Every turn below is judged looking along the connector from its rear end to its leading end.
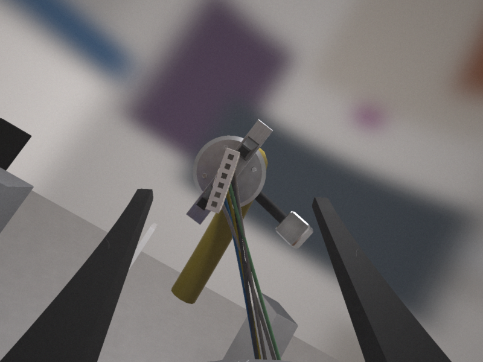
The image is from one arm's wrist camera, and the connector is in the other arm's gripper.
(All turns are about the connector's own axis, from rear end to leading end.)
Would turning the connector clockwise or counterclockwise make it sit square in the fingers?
Counterclockwise
